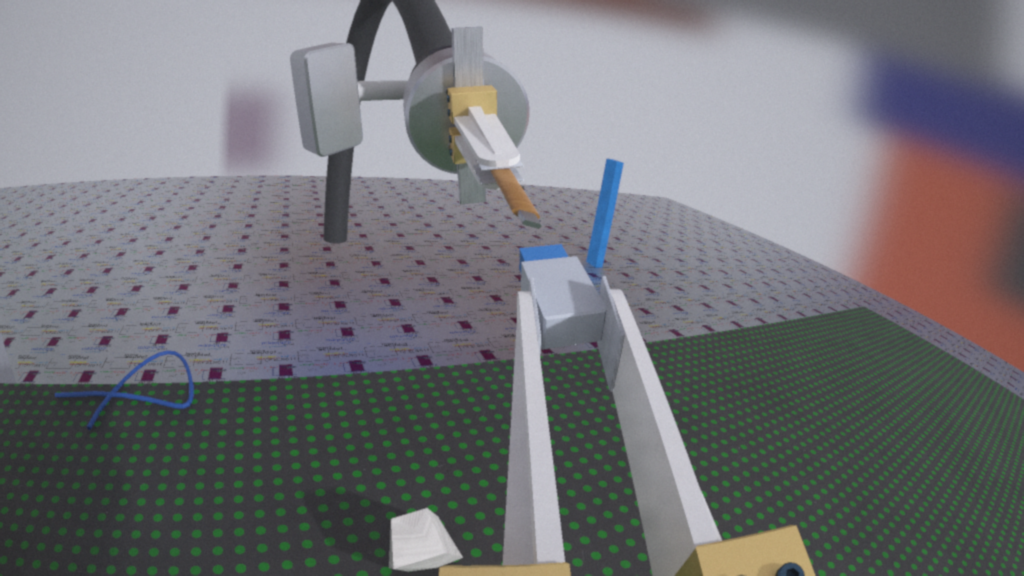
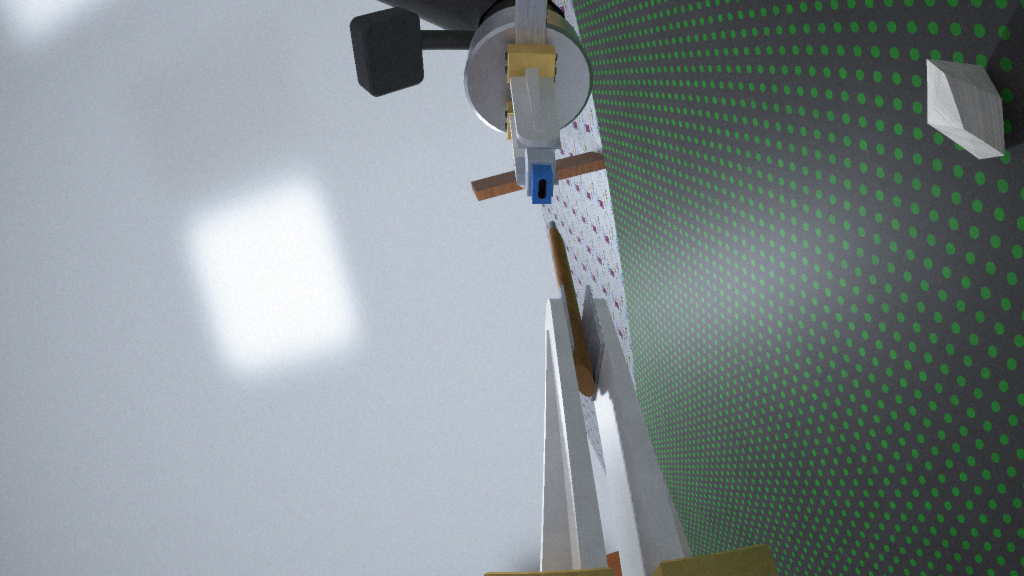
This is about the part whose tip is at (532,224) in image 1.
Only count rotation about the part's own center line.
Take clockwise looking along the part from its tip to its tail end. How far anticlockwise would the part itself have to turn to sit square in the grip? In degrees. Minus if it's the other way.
+22

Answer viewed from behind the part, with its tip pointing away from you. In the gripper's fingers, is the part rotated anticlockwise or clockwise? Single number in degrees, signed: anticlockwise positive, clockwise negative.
+22

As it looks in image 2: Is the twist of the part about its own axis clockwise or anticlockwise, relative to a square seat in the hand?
anticlockwise

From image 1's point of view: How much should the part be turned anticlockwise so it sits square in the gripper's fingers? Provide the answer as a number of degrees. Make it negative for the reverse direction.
+22
